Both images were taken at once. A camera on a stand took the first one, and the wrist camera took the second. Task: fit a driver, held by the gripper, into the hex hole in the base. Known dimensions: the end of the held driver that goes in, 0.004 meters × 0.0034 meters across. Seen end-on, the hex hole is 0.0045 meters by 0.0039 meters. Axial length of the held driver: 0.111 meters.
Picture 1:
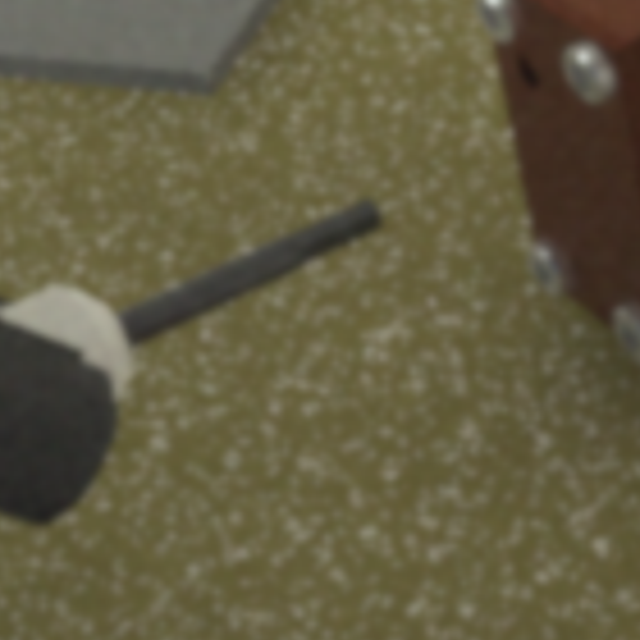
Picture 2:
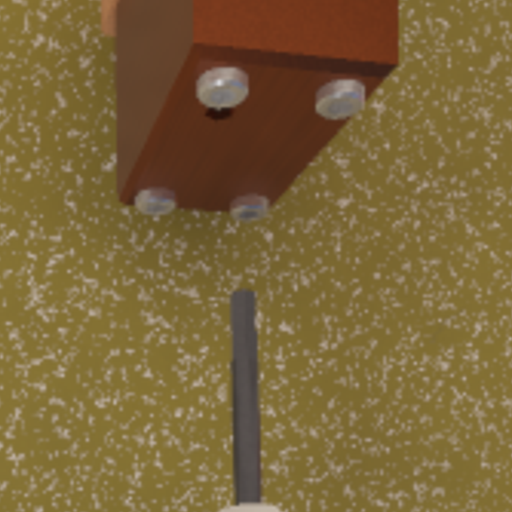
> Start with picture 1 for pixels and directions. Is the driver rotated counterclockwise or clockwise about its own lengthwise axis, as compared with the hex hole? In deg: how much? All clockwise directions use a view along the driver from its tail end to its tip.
Unclear from this view: probably between 0 degrees and 30 degrees counterclockwise. I'd look again from closer, or from another side.
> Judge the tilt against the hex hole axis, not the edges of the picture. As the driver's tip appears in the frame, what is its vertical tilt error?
Tip tilted down
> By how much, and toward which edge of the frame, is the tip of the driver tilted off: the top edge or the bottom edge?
5° toward the bottom edge
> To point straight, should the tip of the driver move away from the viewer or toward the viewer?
toward
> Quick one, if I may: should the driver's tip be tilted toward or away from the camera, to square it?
Toward
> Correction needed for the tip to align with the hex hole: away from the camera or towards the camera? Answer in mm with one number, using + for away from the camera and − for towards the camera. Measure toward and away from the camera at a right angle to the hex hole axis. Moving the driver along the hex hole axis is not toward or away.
1.3
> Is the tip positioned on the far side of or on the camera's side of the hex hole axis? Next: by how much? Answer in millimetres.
1.3 mm to the camera's side
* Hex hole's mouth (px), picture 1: (528, 73)
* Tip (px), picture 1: (374, 213)
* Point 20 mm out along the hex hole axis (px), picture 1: (376, 160)
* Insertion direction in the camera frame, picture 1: [0.74, -0.40, 0.54]
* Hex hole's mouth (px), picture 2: (219, 112)
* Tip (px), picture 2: (242, 293)
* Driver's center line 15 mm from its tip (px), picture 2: (245, 397)
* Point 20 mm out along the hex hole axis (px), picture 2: (221, 259)
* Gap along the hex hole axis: 23.6 mm
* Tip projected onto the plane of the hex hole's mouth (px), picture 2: (241, 125)
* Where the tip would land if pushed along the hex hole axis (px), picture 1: (553, 108)
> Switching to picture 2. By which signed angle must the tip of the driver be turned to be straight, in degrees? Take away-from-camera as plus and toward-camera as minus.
-6°
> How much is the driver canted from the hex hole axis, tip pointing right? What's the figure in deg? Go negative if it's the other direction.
-1
